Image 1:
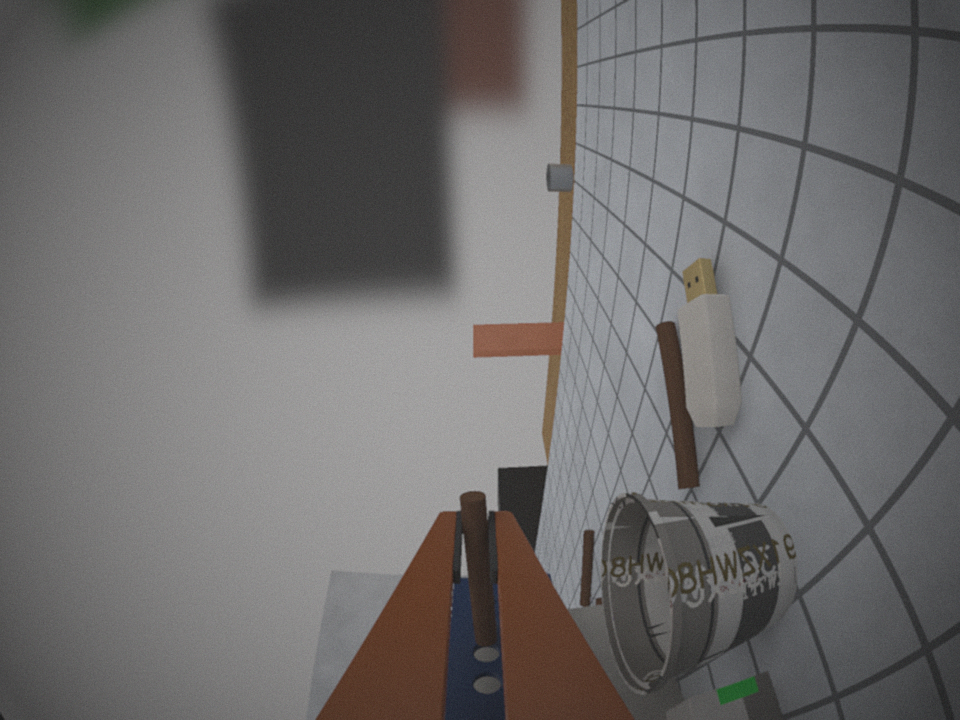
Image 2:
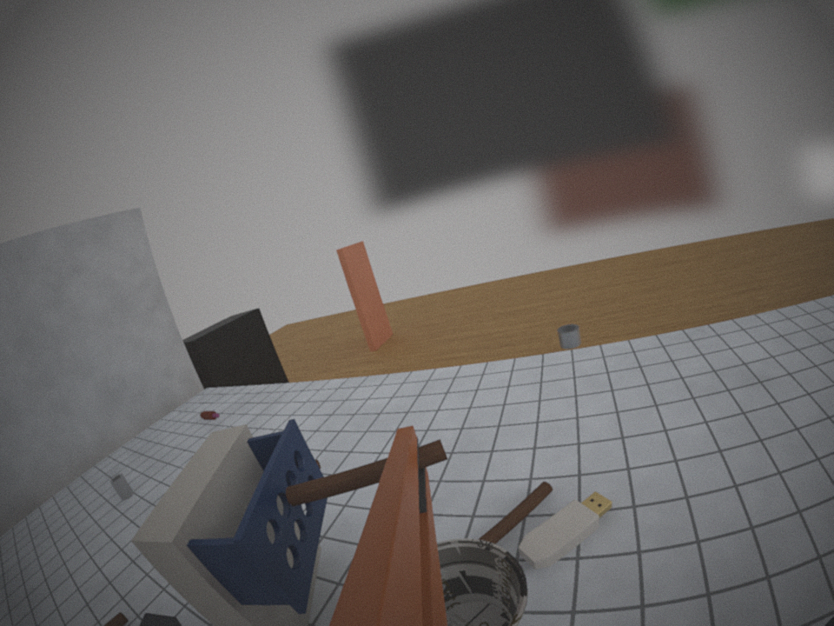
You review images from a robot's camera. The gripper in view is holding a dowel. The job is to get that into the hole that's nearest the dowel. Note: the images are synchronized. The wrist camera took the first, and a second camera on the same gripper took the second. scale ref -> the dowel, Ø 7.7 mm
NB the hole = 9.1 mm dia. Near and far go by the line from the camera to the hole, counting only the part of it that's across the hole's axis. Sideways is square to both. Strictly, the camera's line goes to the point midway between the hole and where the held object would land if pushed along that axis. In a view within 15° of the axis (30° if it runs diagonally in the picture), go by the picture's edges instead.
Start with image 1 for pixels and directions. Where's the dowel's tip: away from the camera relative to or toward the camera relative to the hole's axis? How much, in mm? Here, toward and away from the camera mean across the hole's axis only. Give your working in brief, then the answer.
Image 1: leading end at (486, 639), hole at (486, 651)
Image 2: leading end at (291, 496), hole at (283, 504)
Let g be the gap along the axis, d the offset away from image 1's camera, and s the offset to the right in image 1
s ≈ 0.1 mm
In image 1 it looks 4.6 mm out along the axis: 0.63 g + 0.78 d = 4.6
In image 2 it looks 3.3 mm out along the axis: 0.88 g + 0.37 d + 0.3 s = 3.3
Solving: g = 1.9 mm, d = 4.4 mm
Final answer: Away, 4.4 mm
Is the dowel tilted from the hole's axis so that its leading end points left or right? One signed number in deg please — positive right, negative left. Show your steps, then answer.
Leading end at (486, 639)
50 mm back along its center line: (474, 522)
If it were straight, that would be at (482, 527)
The difference has a component of 6.9 px left
At about 3.42 px/mm, that's 6.9 / 3.42 = 2.0 mm
Its rear end leans asin(2.0 / 50) = 2° that way, so its leading end points right
Final answer: 2
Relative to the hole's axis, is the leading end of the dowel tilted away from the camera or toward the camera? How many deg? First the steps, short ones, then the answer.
If it were straight, the dowel would be seen about 41° from end-on
It's seen about 45° from end-on
Its rear end leans 45 - 41 = 4° away from the camera, so its leading end points toward the camera
Final answer: Toward, 4°
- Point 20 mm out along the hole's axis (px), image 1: (484, 614)
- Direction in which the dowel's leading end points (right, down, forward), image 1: [0.07, 0.99, 0.12]
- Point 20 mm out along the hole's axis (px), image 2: (334, 496)
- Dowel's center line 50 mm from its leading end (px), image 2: (420, 457)
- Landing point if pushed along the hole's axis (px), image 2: (286, 497)
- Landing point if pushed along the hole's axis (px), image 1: (486, 642)
